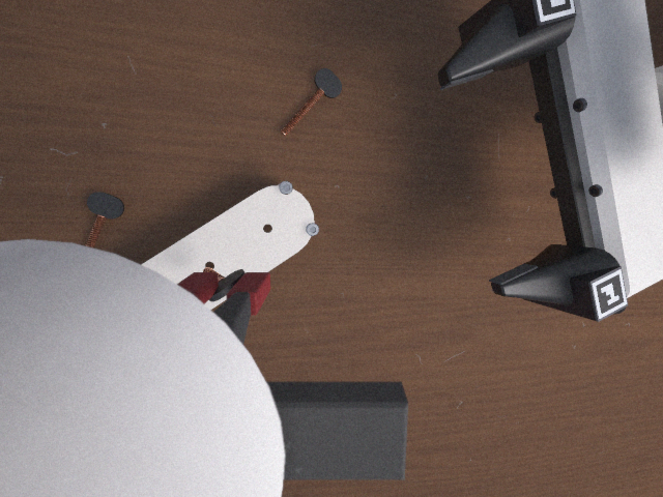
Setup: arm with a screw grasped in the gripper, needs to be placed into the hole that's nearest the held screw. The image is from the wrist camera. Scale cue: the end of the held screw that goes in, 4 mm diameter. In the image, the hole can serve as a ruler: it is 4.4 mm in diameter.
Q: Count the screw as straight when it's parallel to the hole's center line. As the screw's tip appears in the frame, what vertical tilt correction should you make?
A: Tip tilted up
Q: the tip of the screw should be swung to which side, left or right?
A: right
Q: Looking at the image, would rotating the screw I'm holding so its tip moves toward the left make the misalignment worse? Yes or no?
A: Yes
